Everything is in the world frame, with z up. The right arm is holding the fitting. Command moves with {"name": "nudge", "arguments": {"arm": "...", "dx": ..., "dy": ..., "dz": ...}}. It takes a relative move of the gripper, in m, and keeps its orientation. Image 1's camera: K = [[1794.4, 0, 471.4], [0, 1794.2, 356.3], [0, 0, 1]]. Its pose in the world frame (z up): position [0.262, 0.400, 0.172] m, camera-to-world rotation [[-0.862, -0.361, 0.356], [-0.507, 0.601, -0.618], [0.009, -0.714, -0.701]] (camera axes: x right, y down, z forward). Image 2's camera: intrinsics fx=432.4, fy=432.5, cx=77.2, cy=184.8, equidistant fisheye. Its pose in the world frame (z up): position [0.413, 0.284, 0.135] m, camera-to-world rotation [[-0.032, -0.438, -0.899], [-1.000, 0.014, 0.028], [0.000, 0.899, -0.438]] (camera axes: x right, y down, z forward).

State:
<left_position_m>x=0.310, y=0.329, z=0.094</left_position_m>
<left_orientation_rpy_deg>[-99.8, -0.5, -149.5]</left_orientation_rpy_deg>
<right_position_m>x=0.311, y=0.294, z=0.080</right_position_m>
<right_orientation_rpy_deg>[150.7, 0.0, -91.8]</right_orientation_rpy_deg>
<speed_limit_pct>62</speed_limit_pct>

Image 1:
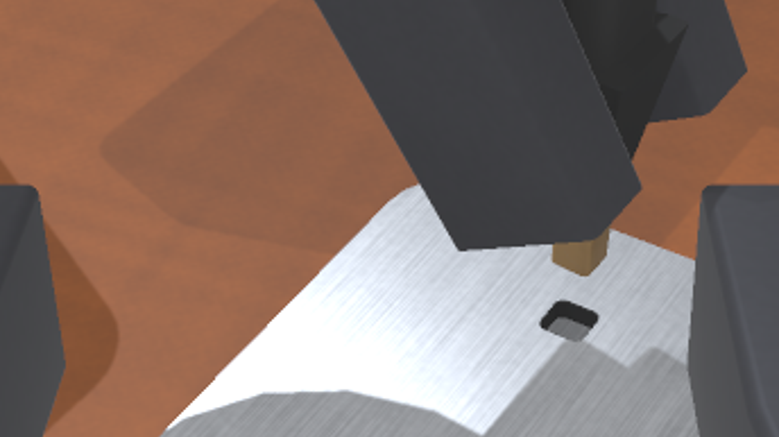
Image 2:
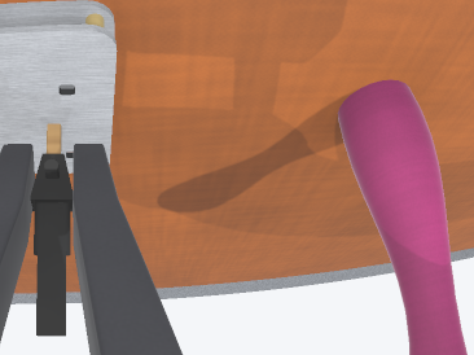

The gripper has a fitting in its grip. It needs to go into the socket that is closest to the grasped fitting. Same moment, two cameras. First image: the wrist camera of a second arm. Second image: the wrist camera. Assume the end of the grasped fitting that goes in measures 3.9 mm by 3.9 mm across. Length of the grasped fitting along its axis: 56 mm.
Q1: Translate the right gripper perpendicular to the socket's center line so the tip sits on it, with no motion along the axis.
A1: {"name": "nudge", "arguments": {"arm": "right", "dx": 0.002, "dy": -0.003, "dz": 0.000}}
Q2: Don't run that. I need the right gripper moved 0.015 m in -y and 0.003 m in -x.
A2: {"name": "nudge", "arguments": {"arm": "right", "dx": -0.003, "dy": -0.015, "dz": 0.000}}
